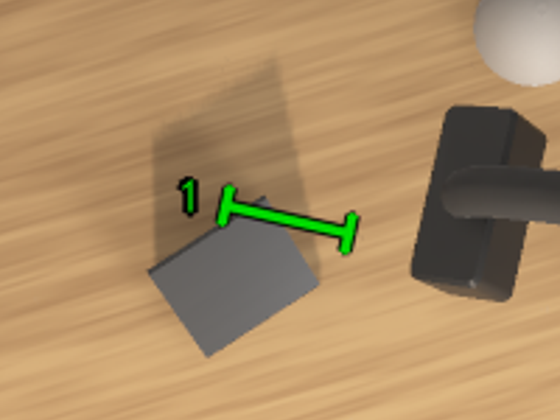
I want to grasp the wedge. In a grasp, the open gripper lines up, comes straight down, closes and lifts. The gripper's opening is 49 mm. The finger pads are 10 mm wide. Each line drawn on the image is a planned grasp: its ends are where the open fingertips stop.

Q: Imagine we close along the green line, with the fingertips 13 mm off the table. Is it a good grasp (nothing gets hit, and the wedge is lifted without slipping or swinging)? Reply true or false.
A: false
